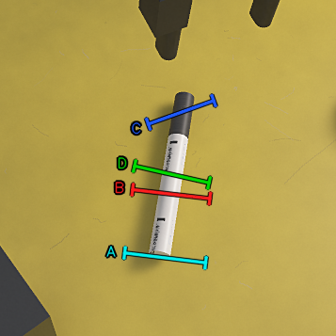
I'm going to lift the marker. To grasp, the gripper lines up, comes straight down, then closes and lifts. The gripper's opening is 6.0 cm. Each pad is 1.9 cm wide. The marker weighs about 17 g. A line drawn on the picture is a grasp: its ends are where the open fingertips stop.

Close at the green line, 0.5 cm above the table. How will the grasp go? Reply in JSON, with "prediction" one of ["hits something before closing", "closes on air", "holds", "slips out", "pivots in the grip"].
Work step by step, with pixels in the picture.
Open fingertips: [134, 166] and [209, 182]
Way in: clear.
The fingers overlap it by 1.1 cm from their tips.
They meet a corner or a slope.
That's too steep for friction to hold.
Answer: {"prediction": "slips out"}
